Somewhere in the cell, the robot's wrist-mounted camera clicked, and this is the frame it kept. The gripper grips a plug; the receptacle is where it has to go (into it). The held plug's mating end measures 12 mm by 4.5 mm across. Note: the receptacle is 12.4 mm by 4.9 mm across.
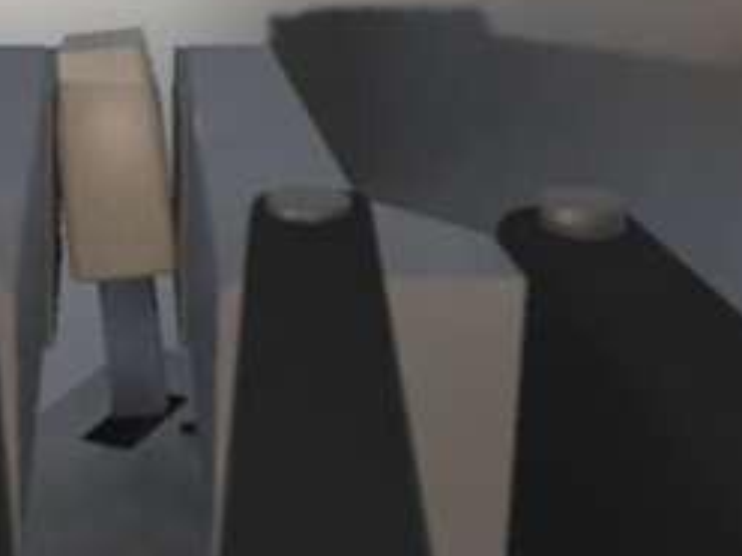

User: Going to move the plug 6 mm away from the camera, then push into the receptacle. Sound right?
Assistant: No. Tilt the plug's back end 7° right and 5° towards the camera, pivoting on its tip. Twist it 27° clockwise, as seen from its back end. Then make that move, and slide it straight in.

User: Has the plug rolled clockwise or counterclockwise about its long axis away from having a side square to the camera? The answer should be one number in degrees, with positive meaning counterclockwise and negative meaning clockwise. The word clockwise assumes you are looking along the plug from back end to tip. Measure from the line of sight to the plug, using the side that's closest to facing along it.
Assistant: -1

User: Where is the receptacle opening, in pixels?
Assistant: (136, 418)

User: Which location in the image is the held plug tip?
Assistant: (139, 392)

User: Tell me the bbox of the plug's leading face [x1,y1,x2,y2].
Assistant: [112, 368, 168, 419]

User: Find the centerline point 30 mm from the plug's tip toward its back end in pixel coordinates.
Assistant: (102, 40)

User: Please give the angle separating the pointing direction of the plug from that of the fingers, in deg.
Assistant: 96°

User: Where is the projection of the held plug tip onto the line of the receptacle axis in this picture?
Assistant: (137, 366)

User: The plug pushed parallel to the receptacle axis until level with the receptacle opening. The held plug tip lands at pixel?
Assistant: (139, 445)

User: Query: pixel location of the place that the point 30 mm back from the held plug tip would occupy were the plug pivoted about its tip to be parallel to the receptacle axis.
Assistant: (144, 44)
